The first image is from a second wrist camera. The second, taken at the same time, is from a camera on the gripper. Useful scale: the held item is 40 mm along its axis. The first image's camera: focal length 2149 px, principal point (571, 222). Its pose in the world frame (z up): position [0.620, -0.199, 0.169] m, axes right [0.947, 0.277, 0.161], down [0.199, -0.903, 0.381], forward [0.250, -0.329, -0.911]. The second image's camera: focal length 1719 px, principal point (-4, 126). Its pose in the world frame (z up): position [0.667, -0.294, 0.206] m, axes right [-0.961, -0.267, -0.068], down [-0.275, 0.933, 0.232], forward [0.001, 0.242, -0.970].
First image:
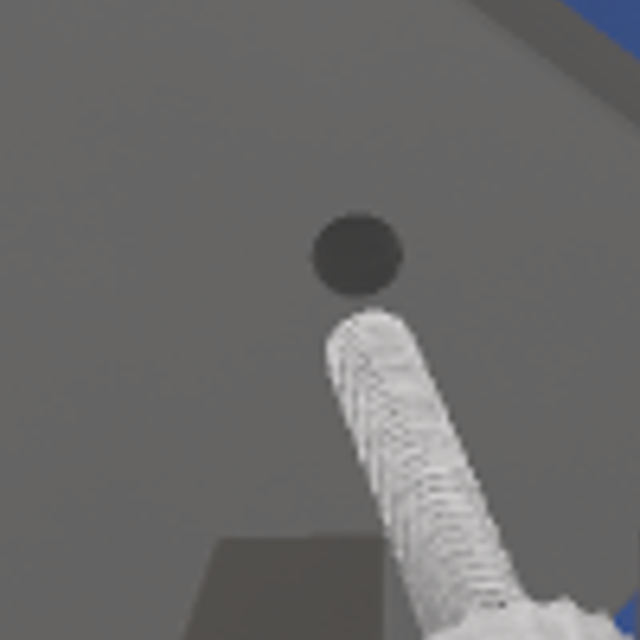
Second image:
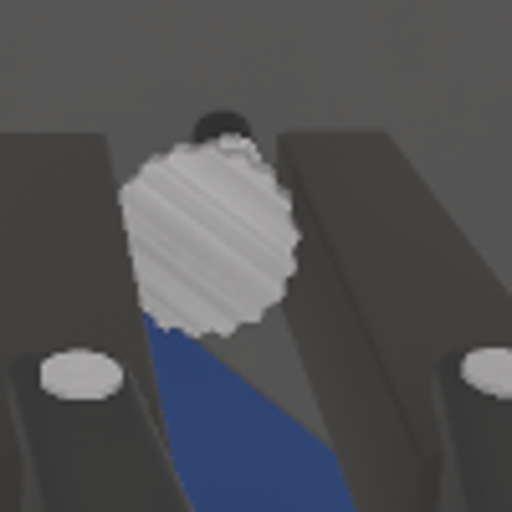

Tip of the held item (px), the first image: (369, 347)
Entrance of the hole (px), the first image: (357, 256)
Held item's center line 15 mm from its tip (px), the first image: (420, 479)
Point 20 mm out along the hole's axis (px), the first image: (379, 383)
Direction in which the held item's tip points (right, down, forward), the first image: [-0.28, -0.47, 0.84]
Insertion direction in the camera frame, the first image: [-0.16, -0.38, 0.91]
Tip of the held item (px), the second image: (232, 165)
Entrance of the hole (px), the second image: (222, 138)
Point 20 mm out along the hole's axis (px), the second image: (235, 189)
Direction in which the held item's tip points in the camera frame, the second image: [0.19, -0.12, 0.97]
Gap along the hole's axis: 13.5 mm
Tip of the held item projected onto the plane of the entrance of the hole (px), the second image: (224, 132)
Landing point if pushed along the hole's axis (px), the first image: (355, 265)
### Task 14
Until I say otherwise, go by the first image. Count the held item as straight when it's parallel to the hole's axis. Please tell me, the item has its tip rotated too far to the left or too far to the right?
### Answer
Too far to the left.
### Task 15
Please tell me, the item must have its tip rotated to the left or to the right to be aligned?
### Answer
To the right.
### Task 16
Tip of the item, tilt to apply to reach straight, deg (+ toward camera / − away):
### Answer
-7°
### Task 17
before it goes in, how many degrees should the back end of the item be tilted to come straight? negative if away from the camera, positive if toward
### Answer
+7°
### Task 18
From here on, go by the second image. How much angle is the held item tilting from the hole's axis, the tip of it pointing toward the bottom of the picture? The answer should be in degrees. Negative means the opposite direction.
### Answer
6
